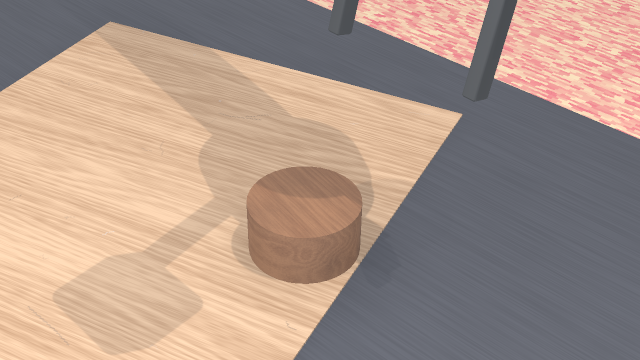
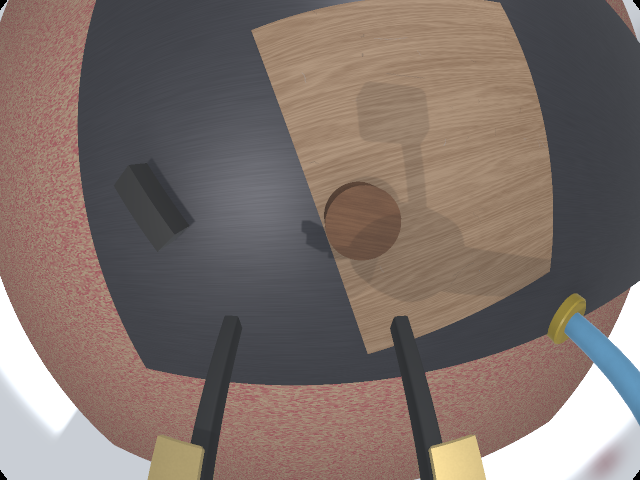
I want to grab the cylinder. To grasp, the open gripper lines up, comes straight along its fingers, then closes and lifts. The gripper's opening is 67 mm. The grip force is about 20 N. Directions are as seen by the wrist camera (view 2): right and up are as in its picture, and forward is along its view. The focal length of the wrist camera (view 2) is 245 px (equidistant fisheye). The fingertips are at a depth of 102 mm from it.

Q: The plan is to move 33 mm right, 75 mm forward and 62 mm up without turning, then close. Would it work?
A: Yes
